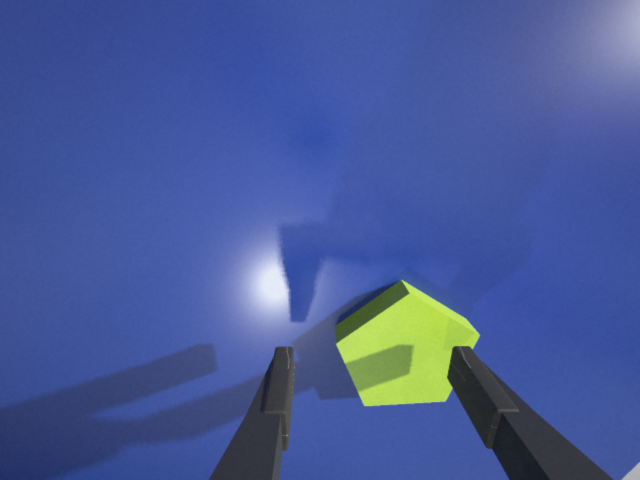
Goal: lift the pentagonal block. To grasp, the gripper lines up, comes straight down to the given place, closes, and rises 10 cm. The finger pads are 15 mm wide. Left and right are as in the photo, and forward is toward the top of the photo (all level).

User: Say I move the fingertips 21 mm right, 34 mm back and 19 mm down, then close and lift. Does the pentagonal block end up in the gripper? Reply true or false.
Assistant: true
